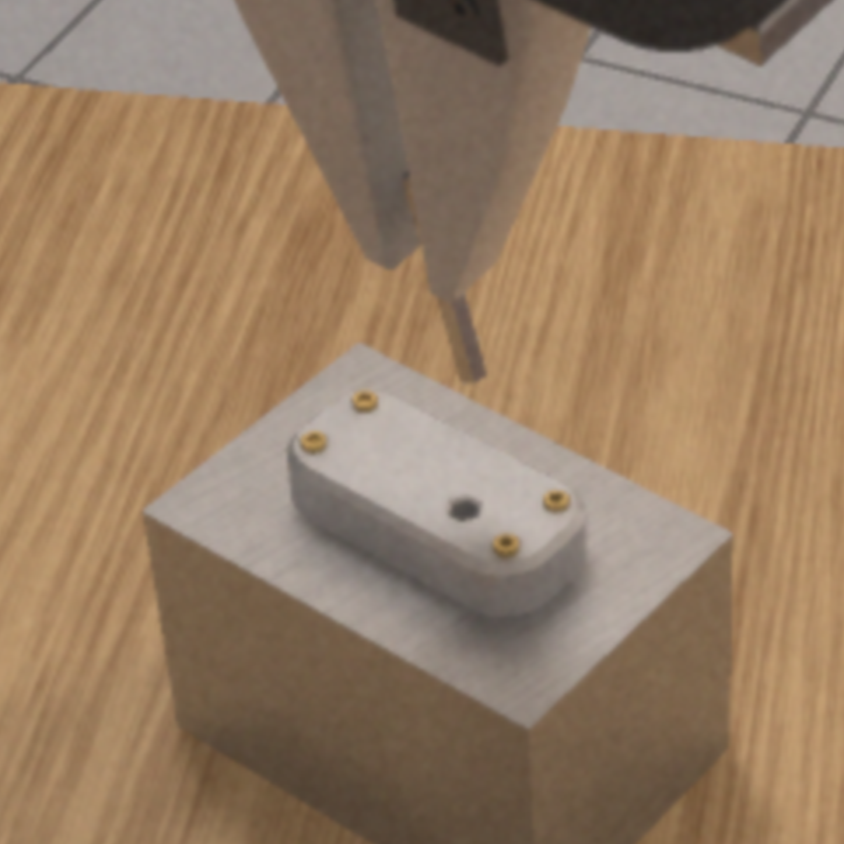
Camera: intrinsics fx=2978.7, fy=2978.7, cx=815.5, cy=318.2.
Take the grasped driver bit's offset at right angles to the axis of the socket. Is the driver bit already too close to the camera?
No
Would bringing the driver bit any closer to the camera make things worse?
No
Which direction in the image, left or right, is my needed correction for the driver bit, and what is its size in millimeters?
Left, 3 mm
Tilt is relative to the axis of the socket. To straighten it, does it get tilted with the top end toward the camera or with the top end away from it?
Top toward
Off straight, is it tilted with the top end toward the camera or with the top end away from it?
Top away
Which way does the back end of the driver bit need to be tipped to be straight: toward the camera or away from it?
The back end needs to be tipped toward the camera.
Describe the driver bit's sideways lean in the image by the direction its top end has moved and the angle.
Left, 10°
